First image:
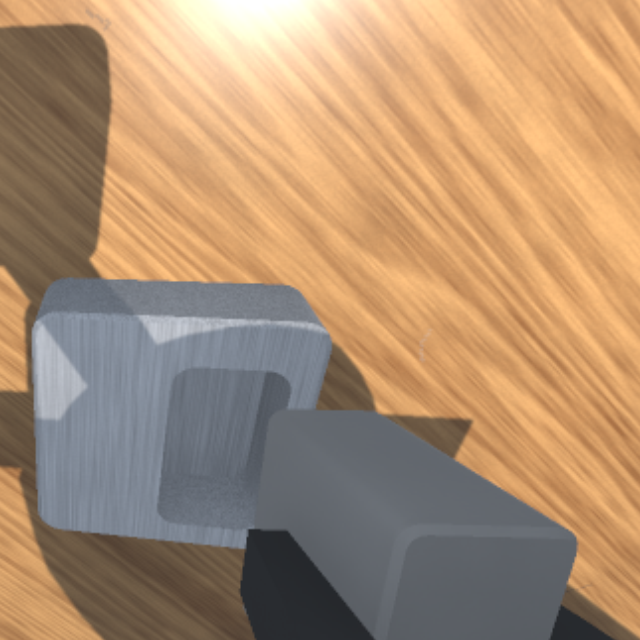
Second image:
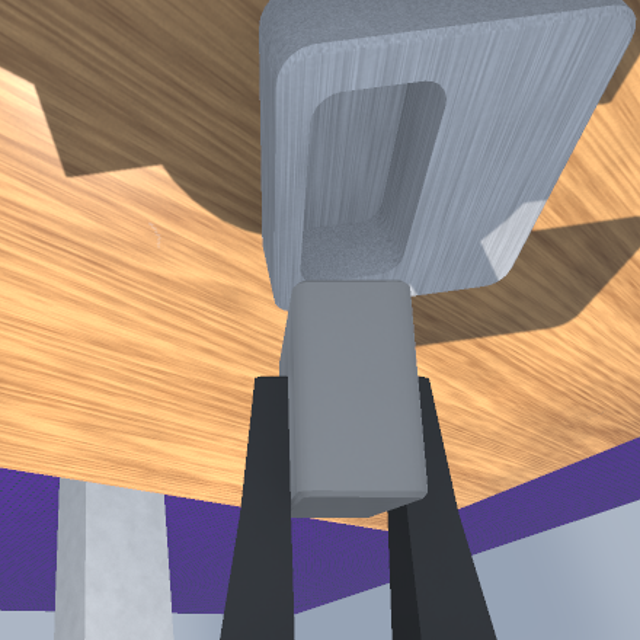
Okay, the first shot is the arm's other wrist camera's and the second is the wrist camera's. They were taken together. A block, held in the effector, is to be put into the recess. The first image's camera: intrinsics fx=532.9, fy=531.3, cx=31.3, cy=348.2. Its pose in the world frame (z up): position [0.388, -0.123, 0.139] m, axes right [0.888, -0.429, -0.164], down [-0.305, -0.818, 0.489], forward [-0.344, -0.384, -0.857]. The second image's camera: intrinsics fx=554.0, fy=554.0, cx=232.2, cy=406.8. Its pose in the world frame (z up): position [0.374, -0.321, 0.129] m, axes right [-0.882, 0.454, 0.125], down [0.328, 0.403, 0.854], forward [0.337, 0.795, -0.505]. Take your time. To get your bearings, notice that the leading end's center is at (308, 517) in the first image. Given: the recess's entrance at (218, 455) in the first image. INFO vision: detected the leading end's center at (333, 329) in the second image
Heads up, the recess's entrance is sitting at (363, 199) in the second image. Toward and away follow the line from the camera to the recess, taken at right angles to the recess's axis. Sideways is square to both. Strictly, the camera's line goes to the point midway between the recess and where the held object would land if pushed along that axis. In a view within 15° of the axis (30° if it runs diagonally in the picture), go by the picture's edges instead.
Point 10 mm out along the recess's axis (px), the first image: (223, 481)
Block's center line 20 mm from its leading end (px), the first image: (364, 583)
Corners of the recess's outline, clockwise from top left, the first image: (173, 365), (296, 372), (256, 532), (155, 521)
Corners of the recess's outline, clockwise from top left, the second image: (311, 95), (453, 77), (398, 271), (299, 285)
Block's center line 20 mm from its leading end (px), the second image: (337, 414)
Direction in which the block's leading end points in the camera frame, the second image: [0.01, -0.96, 0.27]
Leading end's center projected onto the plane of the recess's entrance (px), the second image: (308, 238)
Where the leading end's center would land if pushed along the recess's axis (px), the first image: (275, 428)
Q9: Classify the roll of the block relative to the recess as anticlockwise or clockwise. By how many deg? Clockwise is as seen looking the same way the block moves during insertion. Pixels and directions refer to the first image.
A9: Clockwise, 1°
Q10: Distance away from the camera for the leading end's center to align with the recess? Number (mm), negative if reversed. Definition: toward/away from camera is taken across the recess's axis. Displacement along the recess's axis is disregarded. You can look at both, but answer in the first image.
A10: 5.0
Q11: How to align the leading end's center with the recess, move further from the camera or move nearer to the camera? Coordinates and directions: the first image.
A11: Further
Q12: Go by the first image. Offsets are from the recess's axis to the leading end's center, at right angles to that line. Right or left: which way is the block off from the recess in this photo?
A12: It's off to the right.
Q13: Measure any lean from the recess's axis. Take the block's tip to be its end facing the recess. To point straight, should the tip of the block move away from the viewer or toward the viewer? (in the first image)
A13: toward
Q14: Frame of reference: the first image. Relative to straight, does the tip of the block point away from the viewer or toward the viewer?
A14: away
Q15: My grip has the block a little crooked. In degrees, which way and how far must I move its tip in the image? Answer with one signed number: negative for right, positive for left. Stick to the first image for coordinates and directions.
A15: -13°
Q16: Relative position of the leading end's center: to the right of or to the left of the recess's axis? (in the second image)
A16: Left
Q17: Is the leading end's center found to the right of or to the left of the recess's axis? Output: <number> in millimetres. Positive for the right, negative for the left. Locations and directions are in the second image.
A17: -15.2
